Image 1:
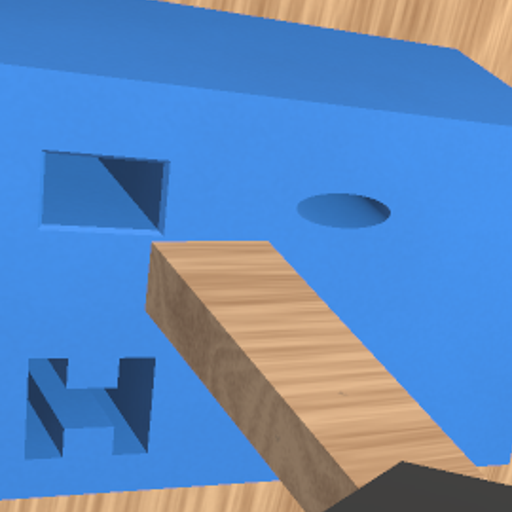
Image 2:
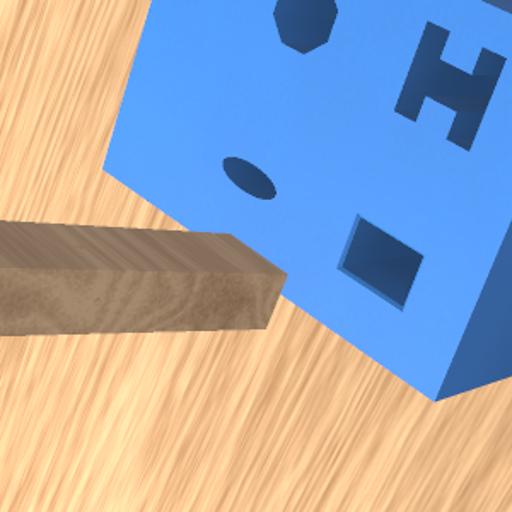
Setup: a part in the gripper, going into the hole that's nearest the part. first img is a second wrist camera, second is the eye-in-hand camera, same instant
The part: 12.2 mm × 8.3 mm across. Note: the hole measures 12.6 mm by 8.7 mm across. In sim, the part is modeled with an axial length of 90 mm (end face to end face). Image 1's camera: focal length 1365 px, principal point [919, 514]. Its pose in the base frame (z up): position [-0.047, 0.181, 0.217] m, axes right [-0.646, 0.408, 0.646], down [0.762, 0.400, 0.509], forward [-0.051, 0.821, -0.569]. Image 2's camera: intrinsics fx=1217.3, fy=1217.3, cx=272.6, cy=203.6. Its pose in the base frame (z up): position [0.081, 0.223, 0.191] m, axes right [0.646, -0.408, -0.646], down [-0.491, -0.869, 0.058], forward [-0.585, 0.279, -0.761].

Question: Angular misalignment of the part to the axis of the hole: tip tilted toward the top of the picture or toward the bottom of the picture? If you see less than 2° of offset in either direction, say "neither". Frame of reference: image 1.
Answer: Up
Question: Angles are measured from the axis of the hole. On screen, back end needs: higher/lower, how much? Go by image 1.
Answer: Higher, 7°
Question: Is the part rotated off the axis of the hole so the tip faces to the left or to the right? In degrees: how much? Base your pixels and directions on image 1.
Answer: Left, 2°
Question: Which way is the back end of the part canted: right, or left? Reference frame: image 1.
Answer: It's canted right.
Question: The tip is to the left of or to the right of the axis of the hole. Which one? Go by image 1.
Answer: Right
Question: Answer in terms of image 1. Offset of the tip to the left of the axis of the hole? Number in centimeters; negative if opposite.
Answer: -0.30
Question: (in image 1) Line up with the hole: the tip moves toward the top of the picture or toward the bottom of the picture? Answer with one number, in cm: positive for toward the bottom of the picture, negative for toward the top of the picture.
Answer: +0.03
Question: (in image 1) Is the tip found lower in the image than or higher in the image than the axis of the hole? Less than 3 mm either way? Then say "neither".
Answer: neither
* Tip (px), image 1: [207, 275]
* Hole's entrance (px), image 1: [105, 194]
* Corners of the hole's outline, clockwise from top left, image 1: [46, 154], [165, 164], [159, 231], [42, 225]
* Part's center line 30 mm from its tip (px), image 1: [334, 423]
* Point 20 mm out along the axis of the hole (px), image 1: [159, 261]
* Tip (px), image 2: [247, 280]
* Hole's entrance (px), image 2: [379, 261]
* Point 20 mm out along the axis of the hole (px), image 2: [296, 275]
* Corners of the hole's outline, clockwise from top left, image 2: [358, 217], [421, 256], [401, 307], [340, 267]
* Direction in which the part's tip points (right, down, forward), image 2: [0.67, 0.06, 0.74]
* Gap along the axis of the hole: 2.68 cm
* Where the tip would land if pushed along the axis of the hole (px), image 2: [363, 262]
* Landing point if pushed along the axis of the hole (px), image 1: [130, 184]
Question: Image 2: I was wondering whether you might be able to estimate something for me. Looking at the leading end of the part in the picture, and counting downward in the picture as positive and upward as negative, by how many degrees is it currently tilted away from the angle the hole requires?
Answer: +7°
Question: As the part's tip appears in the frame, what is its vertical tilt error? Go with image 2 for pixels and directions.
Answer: Tip tilted down
